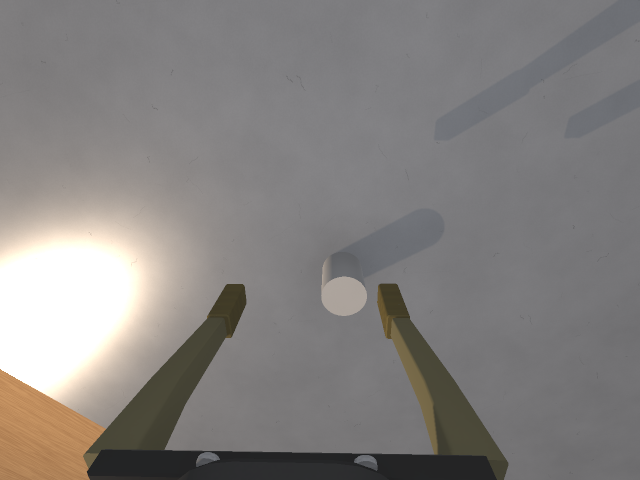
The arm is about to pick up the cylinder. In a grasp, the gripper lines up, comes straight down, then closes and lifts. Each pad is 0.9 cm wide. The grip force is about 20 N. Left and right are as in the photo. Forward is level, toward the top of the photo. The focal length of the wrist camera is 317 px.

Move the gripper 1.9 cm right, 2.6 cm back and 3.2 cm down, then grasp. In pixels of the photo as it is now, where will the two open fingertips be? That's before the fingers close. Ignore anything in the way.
(292, 302) and (397, 302)

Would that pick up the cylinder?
No

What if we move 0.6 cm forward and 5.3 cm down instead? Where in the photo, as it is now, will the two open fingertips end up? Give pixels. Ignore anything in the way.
(265, 242) and (366, 241)

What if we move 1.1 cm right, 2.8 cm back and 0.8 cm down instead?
(273, 330) and (392, 330)
